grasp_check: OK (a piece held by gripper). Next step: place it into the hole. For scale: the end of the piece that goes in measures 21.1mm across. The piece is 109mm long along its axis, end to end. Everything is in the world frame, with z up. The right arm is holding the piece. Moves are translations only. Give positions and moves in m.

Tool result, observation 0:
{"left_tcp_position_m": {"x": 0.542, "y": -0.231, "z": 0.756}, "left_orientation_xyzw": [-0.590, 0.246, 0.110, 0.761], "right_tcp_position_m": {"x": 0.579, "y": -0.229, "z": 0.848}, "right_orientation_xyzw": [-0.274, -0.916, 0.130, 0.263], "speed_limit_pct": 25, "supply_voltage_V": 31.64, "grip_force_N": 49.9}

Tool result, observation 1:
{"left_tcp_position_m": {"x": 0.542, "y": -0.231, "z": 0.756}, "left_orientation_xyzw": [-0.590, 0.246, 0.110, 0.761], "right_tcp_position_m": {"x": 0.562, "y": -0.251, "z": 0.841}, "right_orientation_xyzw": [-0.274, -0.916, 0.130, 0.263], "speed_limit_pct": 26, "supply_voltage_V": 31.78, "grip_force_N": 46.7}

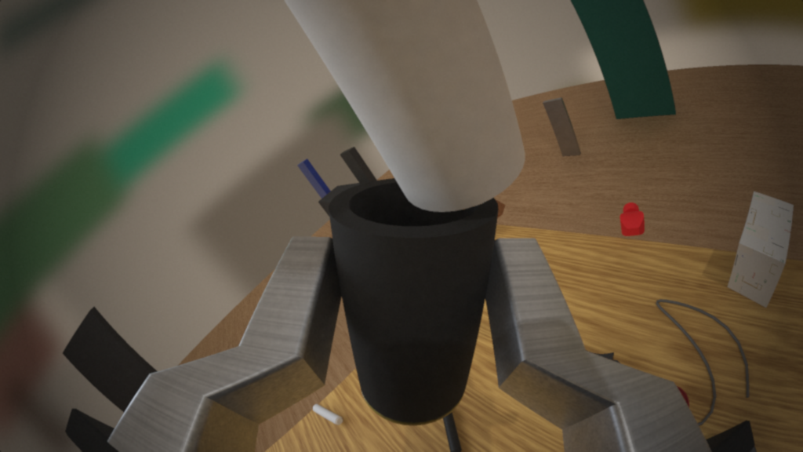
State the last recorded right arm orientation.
[-0.274, -0.916, 0.130, 0.263]
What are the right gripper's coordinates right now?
{"x": 0.562, "y": -0.251, "z": 0.841}
